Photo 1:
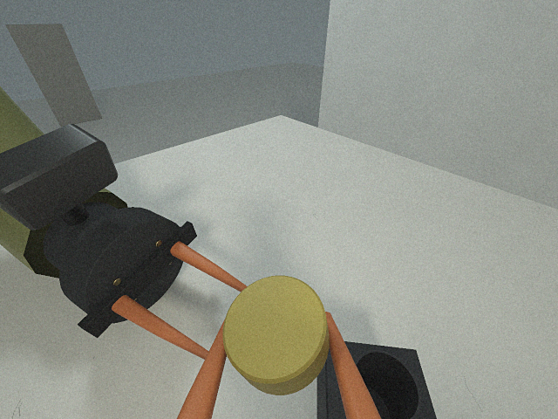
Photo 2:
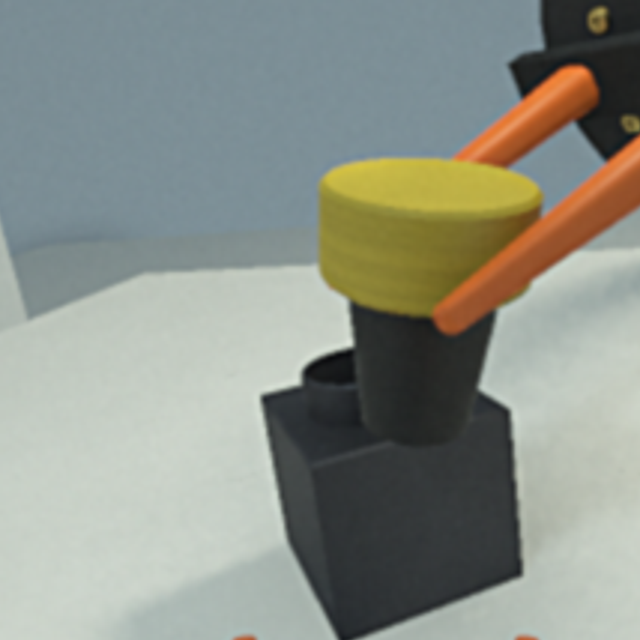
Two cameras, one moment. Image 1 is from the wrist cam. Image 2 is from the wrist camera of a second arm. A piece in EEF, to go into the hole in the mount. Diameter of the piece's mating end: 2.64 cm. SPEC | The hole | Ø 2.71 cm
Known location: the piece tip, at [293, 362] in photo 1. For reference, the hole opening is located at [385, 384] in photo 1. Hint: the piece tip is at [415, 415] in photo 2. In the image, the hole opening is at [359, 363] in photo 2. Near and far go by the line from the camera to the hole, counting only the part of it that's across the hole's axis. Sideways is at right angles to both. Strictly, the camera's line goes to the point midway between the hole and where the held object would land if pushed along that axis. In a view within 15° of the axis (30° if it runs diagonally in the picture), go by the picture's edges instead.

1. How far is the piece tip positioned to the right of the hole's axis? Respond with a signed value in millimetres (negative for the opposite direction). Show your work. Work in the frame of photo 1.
Tip at [293, 362], hole at [385, 384]
Gap along the axis ≈ 2.3 mm
Pushed straight in, it lands at [293, 364]
Its miss has a component of 95.0 px left
Scale that way ≈ 2.43 px/mm
Offset = 95.0 / 2.43 = 39.1 mm
Final answer: -39.1
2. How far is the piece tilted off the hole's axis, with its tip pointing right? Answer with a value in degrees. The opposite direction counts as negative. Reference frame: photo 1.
8
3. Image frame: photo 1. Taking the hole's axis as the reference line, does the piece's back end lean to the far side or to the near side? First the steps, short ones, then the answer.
Tip at [293, 362]
30 mm back along its center line: [281, 337]
If it were straight, that would be at [296, 330]
The difference has a component of 12.5 px to the near side
At about 2.54 px/mm, that's 12.5 / 2.54 = 4.9 mm
Its back end leans asin(4.9 / 30) = 9° that way, so its tip points to the far side
Final answer: near side
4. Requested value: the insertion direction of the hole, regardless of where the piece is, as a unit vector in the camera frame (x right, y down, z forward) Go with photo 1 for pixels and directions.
[0.00, 0.79, 0.62]
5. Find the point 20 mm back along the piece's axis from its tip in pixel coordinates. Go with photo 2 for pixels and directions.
[421, 321]
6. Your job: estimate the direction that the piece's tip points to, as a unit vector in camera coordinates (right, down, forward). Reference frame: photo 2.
[-0.04, 0.90, 0.44]
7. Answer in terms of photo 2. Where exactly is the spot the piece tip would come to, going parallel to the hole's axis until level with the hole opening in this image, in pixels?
[417, 426]
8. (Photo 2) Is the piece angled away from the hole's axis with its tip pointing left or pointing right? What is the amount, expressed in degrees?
9° left
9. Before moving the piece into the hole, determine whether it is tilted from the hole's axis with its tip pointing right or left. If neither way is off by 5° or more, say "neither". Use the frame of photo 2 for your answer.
left
